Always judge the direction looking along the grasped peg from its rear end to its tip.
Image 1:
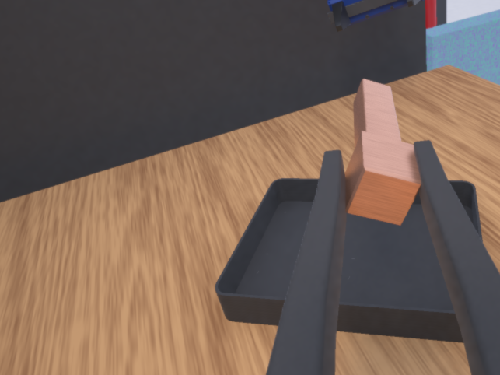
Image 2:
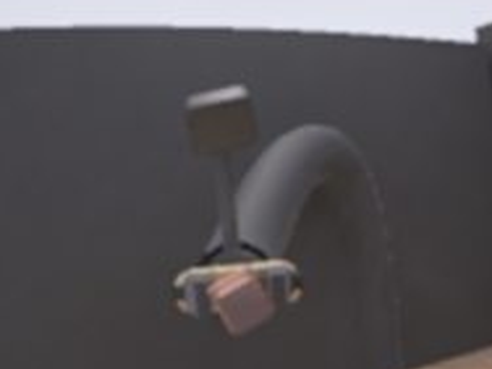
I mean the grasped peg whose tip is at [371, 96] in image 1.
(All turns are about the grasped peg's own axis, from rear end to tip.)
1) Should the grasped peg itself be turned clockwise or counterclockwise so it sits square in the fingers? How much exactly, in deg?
25 deg counterclockwise

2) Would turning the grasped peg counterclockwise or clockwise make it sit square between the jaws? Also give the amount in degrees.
25 deg counterclockwise
